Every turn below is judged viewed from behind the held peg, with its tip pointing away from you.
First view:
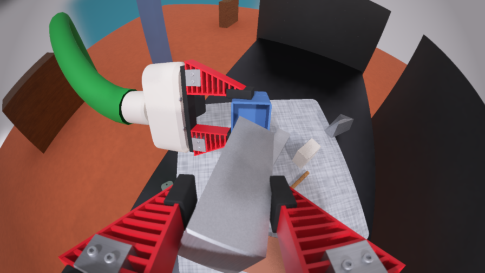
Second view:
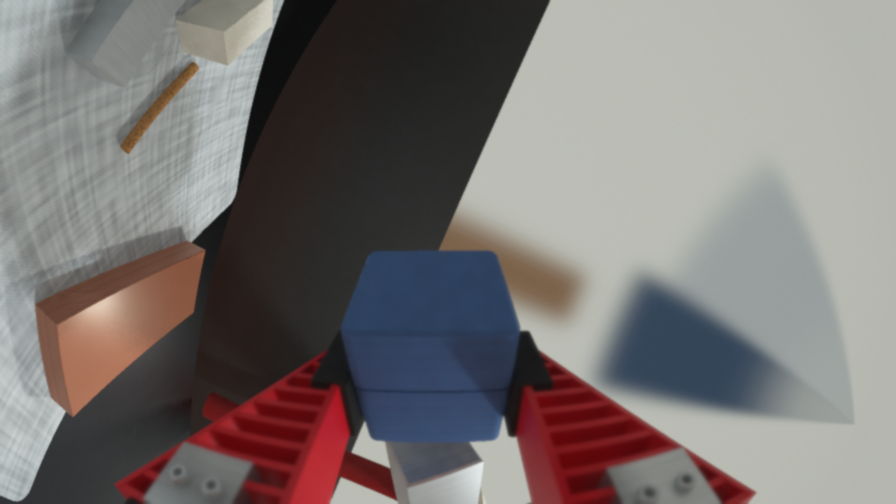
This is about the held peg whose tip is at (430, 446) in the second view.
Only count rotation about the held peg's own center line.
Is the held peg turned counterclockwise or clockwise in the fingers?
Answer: Clockwise

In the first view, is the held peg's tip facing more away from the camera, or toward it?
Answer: Away
